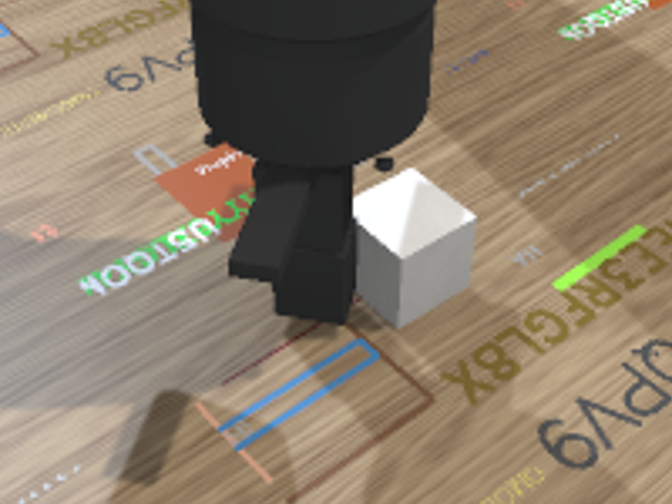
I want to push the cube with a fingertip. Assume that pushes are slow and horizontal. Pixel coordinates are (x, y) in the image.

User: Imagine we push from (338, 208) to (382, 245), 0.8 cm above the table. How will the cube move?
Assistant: It slides along with almost no turn.
